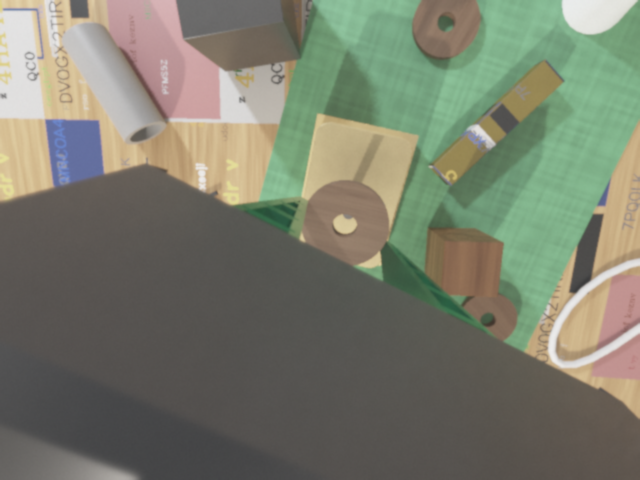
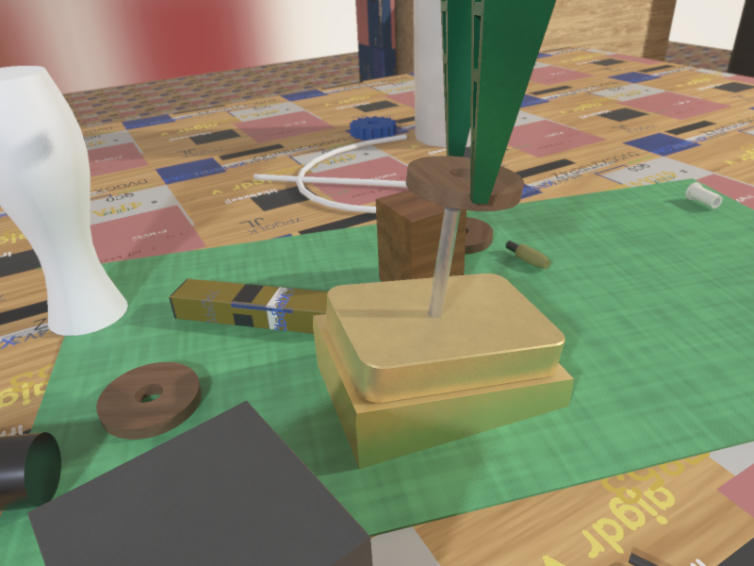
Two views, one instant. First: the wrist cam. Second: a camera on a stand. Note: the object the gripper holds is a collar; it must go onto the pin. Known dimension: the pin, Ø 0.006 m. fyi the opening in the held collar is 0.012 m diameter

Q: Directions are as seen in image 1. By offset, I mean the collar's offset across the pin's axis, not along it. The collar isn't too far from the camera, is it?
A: Yes, it is.
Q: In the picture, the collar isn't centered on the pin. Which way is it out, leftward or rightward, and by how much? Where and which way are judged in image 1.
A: Leftward, 1 mm
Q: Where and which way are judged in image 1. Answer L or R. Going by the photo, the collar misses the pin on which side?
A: L
